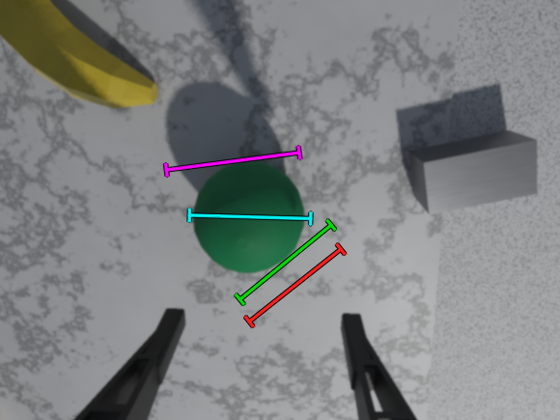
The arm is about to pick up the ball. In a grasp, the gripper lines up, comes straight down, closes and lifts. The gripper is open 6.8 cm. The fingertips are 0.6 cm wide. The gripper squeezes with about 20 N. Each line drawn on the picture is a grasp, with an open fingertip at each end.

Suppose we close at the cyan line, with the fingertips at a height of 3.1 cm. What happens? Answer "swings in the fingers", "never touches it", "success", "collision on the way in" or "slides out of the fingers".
success
